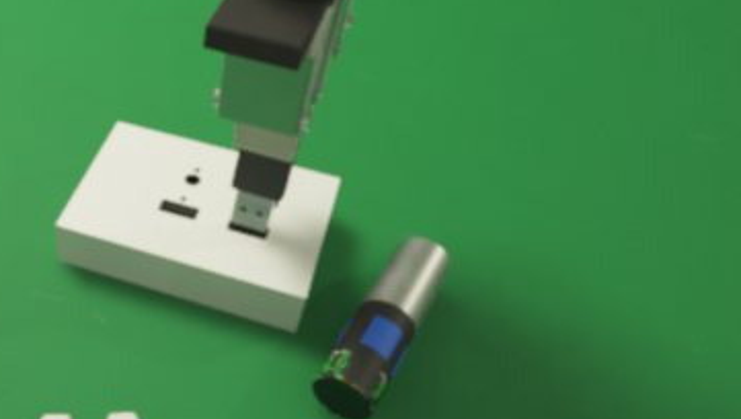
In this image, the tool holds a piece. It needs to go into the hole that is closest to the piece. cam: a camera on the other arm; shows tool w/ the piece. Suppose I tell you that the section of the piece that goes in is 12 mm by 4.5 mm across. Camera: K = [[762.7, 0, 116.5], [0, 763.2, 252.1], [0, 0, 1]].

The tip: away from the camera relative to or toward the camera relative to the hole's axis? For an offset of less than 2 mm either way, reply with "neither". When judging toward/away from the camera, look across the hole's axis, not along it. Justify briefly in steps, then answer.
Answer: Tip at (248, 224), hole at (247, 228)
Gap along the axis ≈ 2.2 mm
Pushed straight in, it lands at (248, 228)
Its miss has a component of 0.0 px toward the camera
Scale that way ≈ 2.21 px/mm
Offset = 0.0 / 2.21 = 0.0 mm
=> neither
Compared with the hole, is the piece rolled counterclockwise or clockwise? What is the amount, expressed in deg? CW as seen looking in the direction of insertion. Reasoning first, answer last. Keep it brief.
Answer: Across its tip, its midline runs from (231, 218) to (266, 229)
Matched to the hole, that would run from (231, 219) to (266, 229)
So it's rolled about 2° clockwise
=> clockwise, 2°
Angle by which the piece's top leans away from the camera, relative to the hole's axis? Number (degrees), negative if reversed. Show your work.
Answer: If it were straight, the piece would be seen about 44° from end-on
It's seen about 64° from end-on
Its top leans 64 - 44 = 20° away from the camera, so its tip points toward the camera
=> +20
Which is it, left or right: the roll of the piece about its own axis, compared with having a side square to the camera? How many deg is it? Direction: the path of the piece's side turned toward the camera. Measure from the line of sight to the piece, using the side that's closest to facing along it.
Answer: left, 7°
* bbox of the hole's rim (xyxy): [227, 218, 267, 238]
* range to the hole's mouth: 25.4 cm
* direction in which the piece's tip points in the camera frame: [-0.14, 0.85, 0.51]
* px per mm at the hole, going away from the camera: 2.2
